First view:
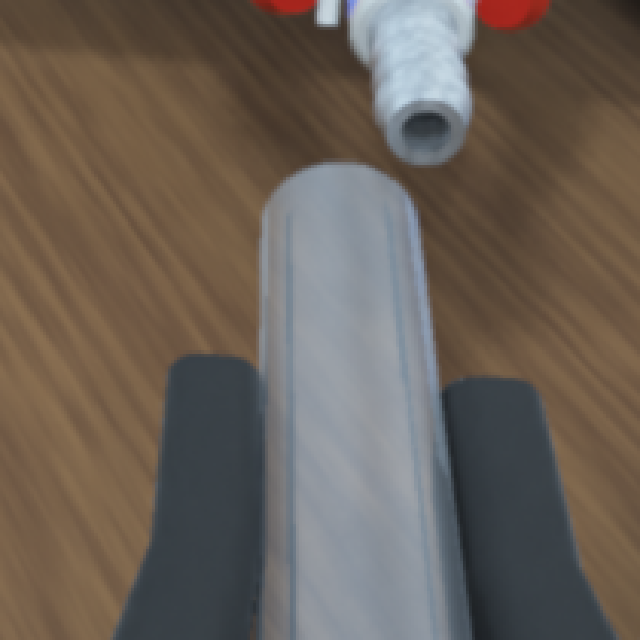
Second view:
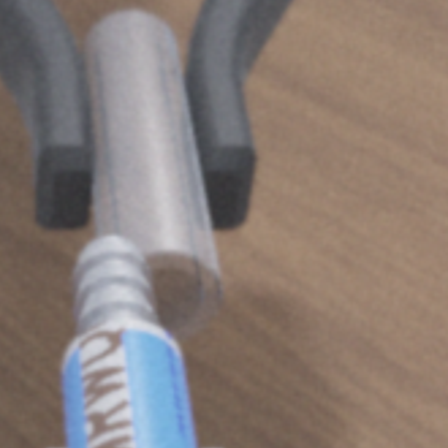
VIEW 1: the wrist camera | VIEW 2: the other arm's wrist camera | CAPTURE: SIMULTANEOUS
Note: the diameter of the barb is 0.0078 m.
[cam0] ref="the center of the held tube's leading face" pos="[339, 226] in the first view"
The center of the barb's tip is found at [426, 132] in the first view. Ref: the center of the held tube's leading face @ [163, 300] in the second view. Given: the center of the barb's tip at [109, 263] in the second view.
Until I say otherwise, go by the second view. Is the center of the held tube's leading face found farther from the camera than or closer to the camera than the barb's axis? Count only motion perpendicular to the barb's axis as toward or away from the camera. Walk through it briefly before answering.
The second view: leading end at [163, 300], barb at [109, 263]
The first view: leading end at [339, 226], barb at [426, 132]
Let g be the gap along the axis, d the offset away from the second view's camera, and s the offset to the right in the second view
s ≈ 4.7 mm
In the second view it looks -4.4 mm out along the axis: 0.57 g - 0.82 d + 0.02 s = -4.4
In the first view it looks 6.4 mm out along the axis: 0.54 g + 0.77 d - 0.35 s = 6.4
Solving: g = 3.6 mm, d = 8.0 mm
Final answer: Farther

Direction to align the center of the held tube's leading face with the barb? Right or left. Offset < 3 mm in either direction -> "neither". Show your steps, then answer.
Leading end at [163, 300], barb at [109, 263]
Gap along the axis ≈ 3.6 mm
Pushed straight on, it lands at [166, 321]
Its miss has a component of 48.4 px right
Scale that way ≈ 10.24 px/mm
Offset = 48.4 / 10.24 = 4.7 mm
Final answer: Left

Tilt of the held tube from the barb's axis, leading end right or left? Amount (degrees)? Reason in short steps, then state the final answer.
Leading end at [163, 300]
30 mm back along its center line: [140, 140]
If it were straight, that would be at [139, 148]
The difference has a component of 1.5 px right
At about 8.74 px/mm, that's 1.5 / 8.74 = 0.2 mm
Its back end leans asin(0.2 / 30) = 0° that way
Final answer: 0°

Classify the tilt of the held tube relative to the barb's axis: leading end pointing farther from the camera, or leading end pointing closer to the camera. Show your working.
Leading end at [163, 300]
30 mm back along its center line: [140, 140]
If it were straight, that would be at [139, 148]
The difference has a component of 7.7 px closer to the camera
At about 7.65 px/mm, that's 7.7 / 7.65 = 1.0 mm
Its back end leans asin(1.0 / 30) = 2° that way, so its leading end points farther from the camera
Final answer: Farther

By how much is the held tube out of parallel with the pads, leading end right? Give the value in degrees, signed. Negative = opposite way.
0
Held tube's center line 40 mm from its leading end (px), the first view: [361, 617]
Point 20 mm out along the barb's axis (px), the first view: [447, 291]
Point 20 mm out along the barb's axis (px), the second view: [97, 155]
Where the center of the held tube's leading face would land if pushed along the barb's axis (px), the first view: [337, 200]

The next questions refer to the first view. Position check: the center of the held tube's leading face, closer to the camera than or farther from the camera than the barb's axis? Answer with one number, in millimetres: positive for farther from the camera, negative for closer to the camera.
+5.7

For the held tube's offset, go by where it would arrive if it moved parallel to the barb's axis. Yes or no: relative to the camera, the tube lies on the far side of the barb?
Yes
